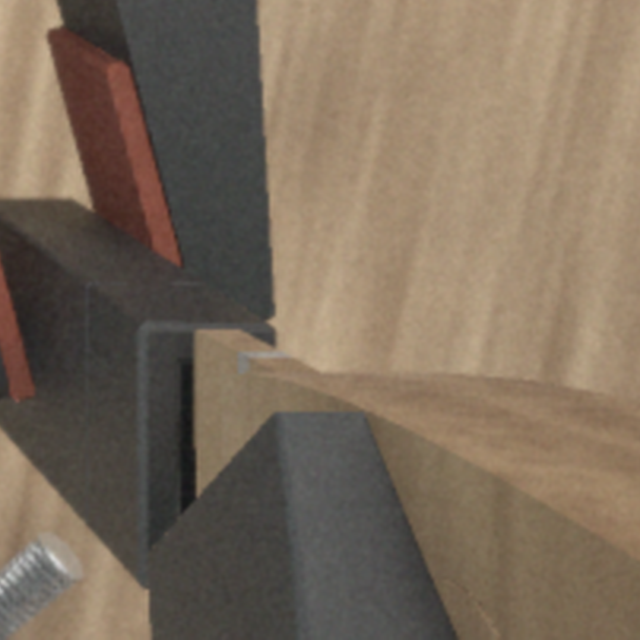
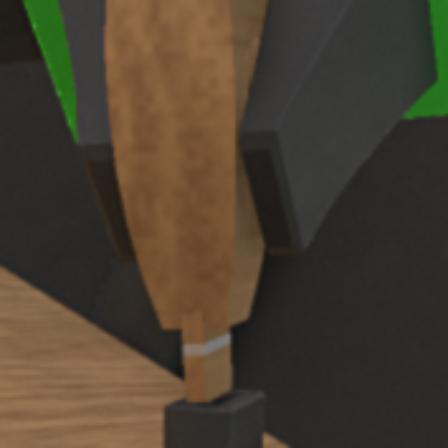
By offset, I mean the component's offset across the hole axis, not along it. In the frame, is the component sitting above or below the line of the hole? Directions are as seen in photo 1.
Above
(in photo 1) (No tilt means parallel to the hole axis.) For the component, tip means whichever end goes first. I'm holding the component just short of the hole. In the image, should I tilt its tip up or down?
Up
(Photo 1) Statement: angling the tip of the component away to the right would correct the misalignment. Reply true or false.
true
